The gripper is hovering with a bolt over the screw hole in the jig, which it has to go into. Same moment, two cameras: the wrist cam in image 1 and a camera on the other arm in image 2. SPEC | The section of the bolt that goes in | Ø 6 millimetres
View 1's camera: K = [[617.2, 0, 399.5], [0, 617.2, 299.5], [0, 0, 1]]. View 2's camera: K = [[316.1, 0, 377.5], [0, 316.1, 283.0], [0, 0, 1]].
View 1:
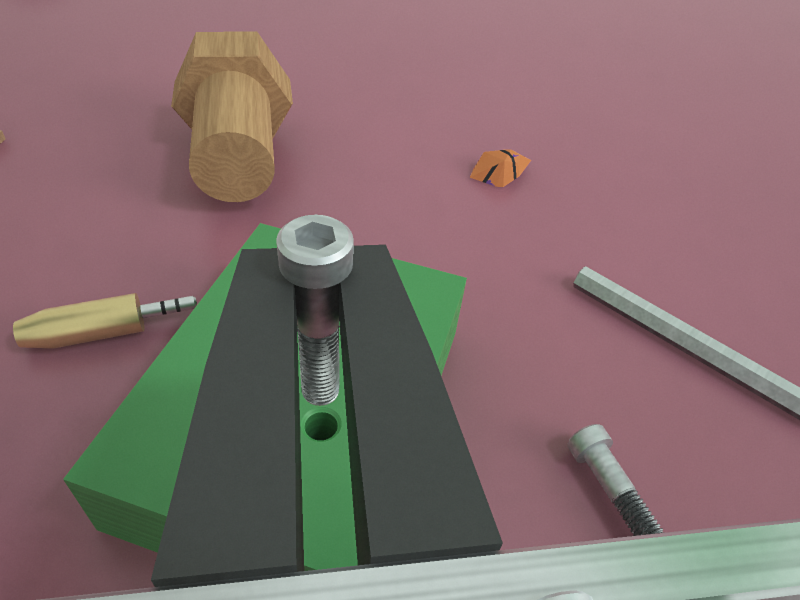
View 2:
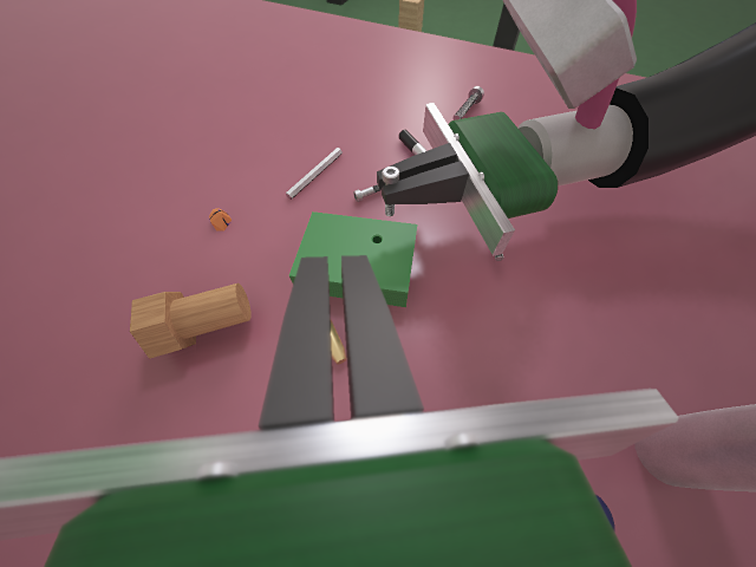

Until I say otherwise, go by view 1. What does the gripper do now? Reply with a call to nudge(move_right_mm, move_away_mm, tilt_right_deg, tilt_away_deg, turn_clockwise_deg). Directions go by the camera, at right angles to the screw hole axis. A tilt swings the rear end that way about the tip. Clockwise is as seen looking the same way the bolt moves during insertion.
nudge(-0.1, 8.5, 0, 0, 0)
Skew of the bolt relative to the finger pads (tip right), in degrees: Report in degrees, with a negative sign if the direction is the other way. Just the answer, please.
0
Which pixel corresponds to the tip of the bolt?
(320, 391)
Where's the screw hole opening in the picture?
(321, 424)
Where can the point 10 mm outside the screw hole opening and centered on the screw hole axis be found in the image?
(320, 393)
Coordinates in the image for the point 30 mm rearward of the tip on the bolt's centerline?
(315, 248)
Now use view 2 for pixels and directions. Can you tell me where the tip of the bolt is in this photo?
(389, 213)
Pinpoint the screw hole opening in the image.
(377, 239)
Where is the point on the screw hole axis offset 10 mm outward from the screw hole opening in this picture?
(376, 229)
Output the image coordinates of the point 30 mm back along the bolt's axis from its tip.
(390, 174)
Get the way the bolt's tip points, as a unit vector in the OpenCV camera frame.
[0.01, 0.51, 0.86]
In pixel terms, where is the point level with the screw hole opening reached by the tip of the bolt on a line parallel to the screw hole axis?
(389, 236)
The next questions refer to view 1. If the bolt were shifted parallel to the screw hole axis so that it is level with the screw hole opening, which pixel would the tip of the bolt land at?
(323, 463)
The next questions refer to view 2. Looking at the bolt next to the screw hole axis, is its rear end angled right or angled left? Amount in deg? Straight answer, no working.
0 degrees
